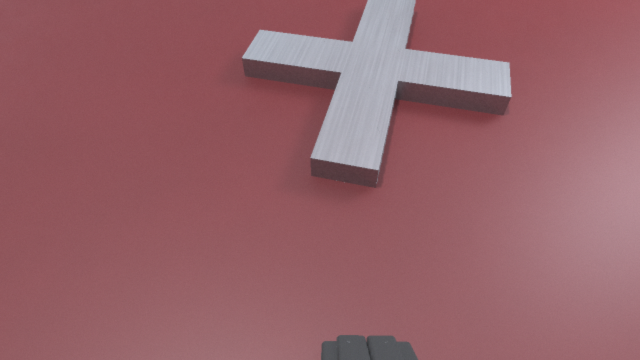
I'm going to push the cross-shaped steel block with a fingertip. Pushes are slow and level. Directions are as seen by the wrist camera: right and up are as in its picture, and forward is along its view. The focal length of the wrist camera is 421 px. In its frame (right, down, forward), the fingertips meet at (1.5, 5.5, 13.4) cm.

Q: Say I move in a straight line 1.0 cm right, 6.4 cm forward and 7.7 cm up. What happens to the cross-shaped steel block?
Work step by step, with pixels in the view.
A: The push goes from (365, 354) to (372, 134).
In the view, it goes mostly up.
The center of mass is at (373, 69).
The push's line passes through the center of mass.
Pushing up, through the center of mass, slides it with almost no turn.
Answer: It slides along with almost no turn.
